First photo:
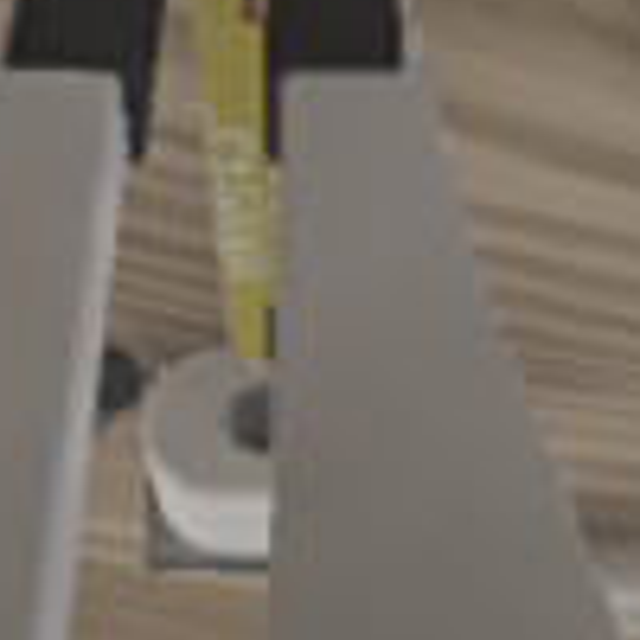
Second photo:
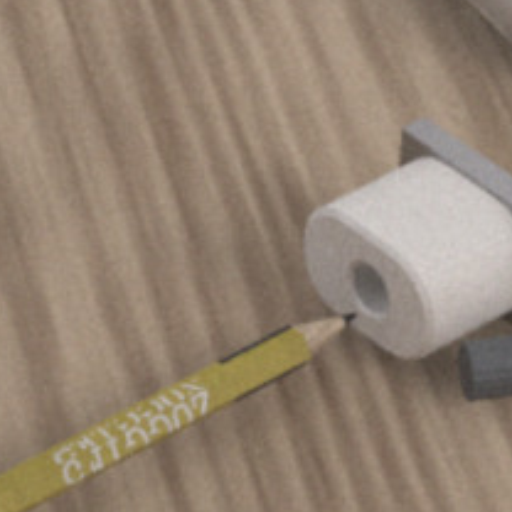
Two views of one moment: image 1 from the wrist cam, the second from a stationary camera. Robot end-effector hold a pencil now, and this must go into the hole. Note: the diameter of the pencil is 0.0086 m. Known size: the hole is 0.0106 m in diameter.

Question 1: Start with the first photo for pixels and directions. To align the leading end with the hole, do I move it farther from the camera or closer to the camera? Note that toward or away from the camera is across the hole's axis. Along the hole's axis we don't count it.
Closer

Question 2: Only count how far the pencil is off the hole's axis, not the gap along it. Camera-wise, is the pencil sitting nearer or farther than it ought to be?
farther
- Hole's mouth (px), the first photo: (263, 416)
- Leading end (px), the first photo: (263, 379)
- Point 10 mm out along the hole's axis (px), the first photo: (261, 389)
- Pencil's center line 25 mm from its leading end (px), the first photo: (257, 301)
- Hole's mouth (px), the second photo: (368, 290)
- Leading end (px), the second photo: (355, 314)
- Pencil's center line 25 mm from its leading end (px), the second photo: (253, 368)
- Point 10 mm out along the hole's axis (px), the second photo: (327, 311)
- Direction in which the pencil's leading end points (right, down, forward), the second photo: [0.80, -0.44, 0.42]
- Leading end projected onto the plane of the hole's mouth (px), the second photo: (366, 308)
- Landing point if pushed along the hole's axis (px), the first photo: (264, 387)

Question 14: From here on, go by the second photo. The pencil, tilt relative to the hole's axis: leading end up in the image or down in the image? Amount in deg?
0.0°
